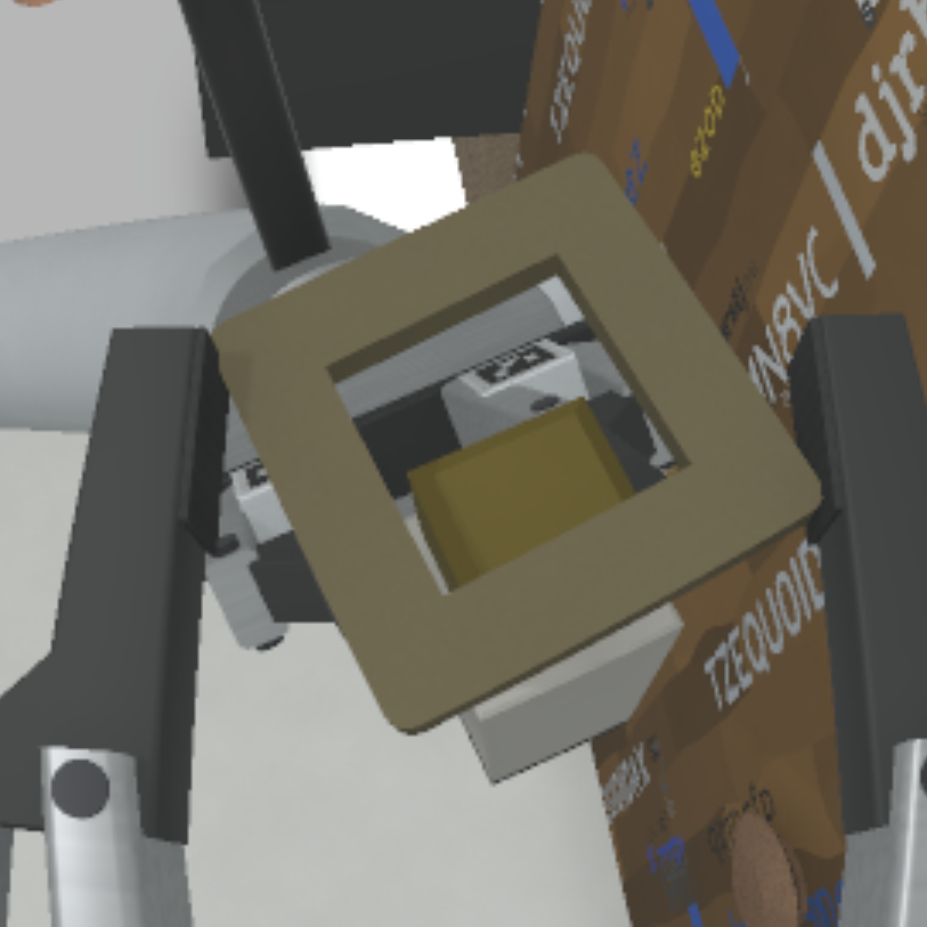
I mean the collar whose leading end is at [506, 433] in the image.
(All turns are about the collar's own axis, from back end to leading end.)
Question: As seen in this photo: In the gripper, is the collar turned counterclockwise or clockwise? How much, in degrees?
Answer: 27.1° counterclockwise
